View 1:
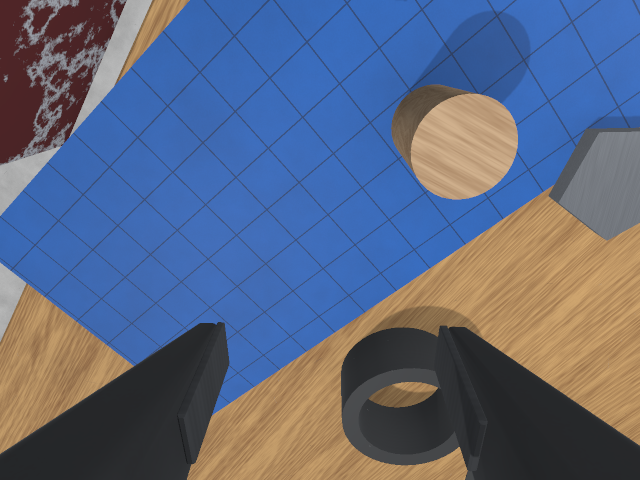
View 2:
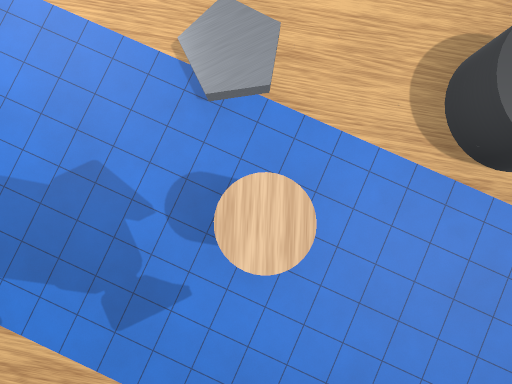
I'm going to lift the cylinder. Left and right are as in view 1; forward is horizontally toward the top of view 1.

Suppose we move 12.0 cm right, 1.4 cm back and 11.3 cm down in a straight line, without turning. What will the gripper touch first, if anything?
Nothing
